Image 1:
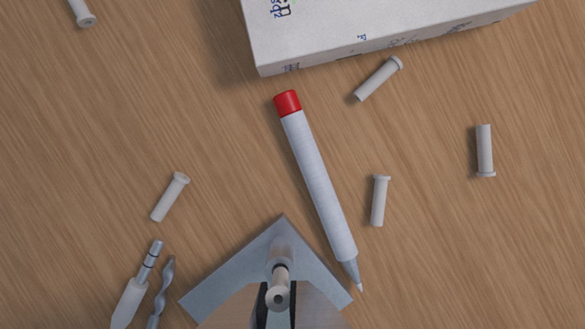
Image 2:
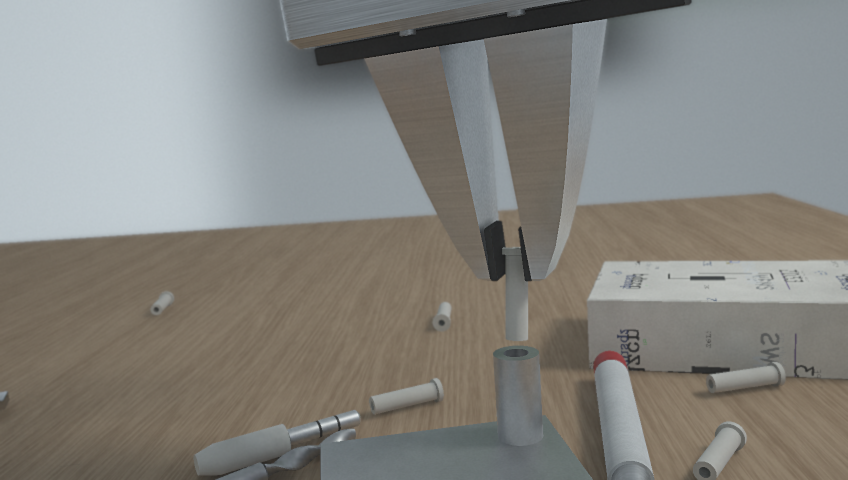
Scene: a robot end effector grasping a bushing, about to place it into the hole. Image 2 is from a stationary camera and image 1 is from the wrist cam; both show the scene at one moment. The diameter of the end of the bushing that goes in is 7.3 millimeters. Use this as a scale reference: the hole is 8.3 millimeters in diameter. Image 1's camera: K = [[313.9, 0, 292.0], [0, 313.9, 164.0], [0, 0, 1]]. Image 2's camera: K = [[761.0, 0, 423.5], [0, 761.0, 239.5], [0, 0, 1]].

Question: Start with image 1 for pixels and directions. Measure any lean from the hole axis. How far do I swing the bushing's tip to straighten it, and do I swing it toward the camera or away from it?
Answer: 9°, toward the camera
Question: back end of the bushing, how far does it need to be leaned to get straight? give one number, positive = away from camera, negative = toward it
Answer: +9°
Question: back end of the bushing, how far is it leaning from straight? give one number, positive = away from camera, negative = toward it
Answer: -9°
